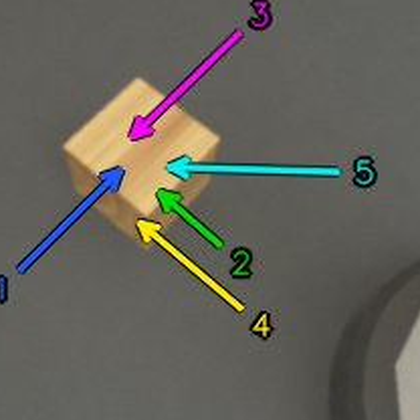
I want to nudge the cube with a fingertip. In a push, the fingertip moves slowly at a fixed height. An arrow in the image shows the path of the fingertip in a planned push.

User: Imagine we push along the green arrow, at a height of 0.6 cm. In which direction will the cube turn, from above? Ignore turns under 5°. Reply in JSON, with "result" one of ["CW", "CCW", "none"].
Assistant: {"result": "none"}
